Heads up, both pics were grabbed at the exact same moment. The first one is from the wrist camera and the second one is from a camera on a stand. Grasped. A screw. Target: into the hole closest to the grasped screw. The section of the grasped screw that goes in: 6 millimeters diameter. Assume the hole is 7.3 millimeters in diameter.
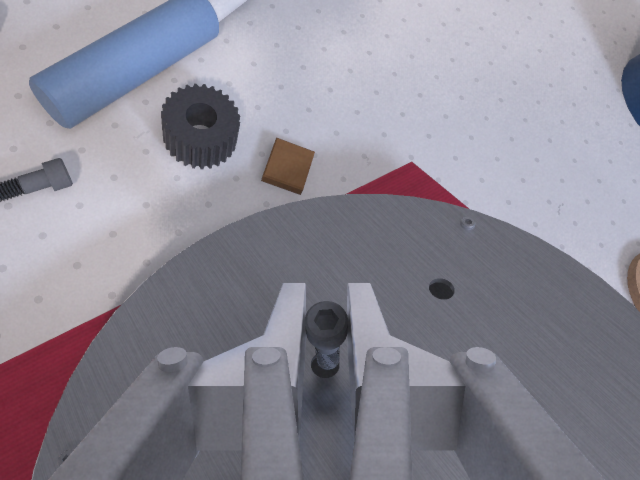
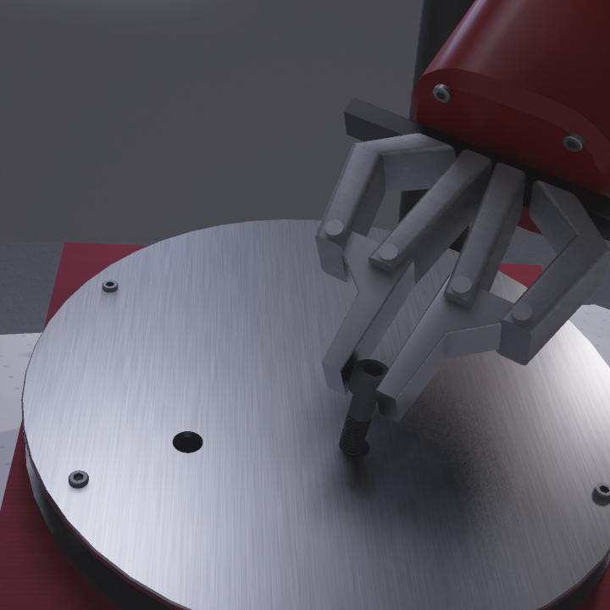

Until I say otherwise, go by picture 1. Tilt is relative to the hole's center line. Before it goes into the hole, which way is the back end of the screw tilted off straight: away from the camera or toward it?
The back end is tilted 7° toward the camera.
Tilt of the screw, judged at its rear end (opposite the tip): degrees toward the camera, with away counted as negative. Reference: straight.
7°
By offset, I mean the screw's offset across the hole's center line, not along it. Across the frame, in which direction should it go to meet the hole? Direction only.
left
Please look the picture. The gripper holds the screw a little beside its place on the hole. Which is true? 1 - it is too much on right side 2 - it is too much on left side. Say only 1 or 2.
1
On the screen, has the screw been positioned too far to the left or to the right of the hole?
It has been positioned too far to the right.
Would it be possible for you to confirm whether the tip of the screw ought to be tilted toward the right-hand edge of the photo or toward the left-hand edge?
It ought to be tilted toward the left-hand edge.
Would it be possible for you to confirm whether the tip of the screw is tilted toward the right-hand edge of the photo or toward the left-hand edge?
It is tilted toward the right-hand edge.
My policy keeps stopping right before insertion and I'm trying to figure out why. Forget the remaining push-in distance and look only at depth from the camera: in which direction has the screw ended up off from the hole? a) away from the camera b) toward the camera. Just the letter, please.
a
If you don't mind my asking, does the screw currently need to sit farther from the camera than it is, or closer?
closer
